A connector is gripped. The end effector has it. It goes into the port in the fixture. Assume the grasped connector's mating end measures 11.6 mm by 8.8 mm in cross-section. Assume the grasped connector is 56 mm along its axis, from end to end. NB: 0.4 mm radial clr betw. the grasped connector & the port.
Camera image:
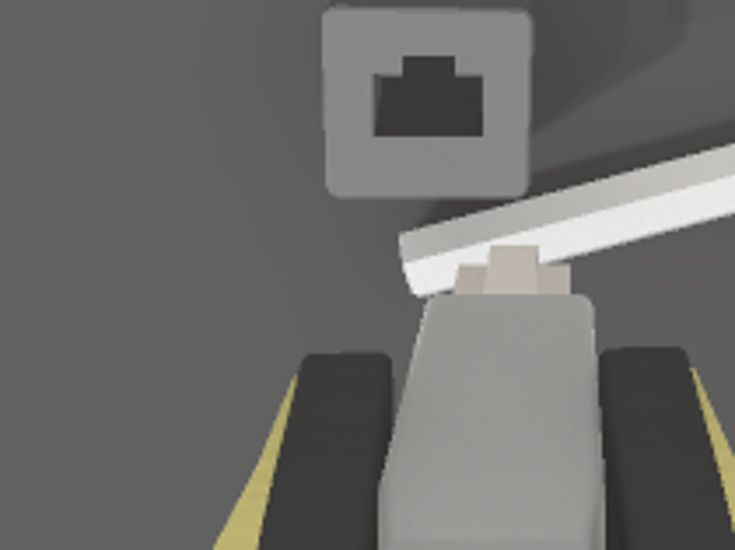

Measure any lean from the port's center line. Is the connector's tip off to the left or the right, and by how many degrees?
The right, 4°
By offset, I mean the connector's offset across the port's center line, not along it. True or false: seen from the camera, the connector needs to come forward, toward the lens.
True
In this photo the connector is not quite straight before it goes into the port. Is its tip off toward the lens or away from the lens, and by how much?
Away from the lens, 6°
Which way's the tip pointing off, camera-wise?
Away from the camera.
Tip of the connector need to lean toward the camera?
Yes
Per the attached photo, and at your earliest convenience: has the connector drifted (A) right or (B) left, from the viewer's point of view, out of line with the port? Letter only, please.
A
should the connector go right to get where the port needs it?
no
